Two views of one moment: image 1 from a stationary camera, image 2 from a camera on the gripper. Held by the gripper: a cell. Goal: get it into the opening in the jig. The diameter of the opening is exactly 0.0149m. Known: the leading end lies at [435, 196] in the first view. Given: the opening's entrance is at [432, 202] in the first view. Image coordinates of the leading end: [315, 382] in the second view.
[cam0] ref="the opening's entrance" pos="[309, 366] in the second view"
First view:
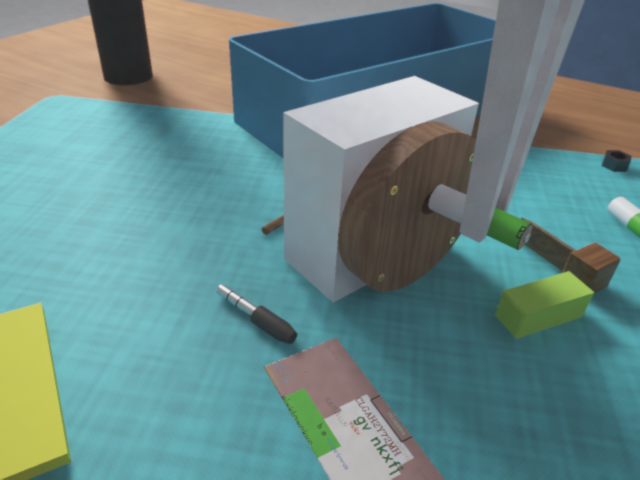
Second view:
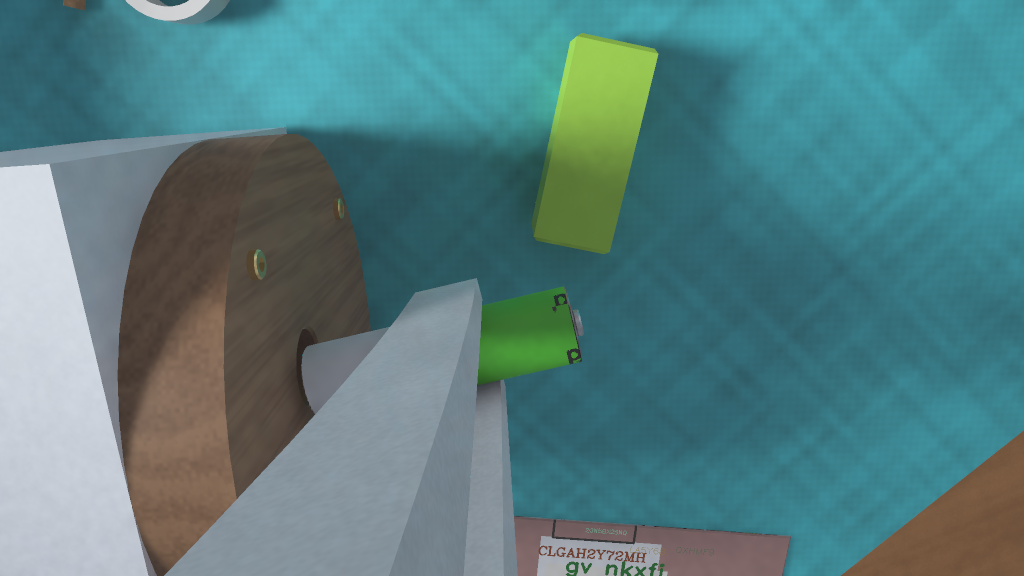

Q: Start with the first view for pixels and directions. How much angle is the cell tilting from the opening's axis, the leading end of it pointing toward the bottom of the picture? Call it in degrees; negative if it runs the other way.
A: +6
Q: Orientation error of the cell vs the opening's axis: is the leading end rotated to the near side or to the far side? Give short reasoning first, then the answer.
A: If it were straight, the cell would be seen about 60° from end-on
It's seen about 68° from end-on
Its rear end leans 68 - 60 = 8° to the far side, so its leading end points to the near side
=> near side
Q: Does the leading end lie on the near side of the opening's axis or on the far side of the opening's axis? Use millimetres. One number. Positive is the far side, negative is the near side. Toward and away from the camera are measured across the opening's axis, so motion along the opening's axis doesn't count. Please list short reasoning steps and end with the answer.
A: The first view: leading end at [435, 196], opening at [432, 202]
The second view: leading end at [315, 382], opening at [309, 366]
Let g be the gap along the axis, d the offset away from the first view's camera, and s the offset downward in the first view
s ≈ -3.7 mm
In the first view it looks -0.1 mm out along the axis: 0.87 g + 0.5 d = -0.1
In the second view it looks 3.1 mm across the axis (down is positive): -0.96 d + 0.28 s = 3.1
Solving: g = 2.4 mm, d = -4.3 mm
=> -4.3
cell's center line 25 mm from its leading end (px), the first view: [478, 215]
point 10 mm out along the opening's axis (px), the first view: [446, 211]
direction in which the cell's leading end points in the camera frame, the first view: [-0.74, -0.43, 0.52]
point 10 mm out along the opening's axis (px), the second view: [360, 363]
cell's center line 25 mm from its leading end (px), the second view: [443, 353]
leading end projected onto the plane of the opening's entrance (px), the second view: [302, 383]
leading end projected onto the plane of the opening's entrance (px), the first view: [432, 194]
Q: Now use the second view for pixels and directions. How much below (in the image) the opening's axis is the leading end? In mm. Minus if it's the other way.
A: +3.2
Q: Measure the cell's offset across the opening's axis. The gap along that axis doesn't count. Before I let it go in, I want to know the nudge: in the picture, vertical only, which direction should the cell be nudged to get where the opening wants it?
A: Up
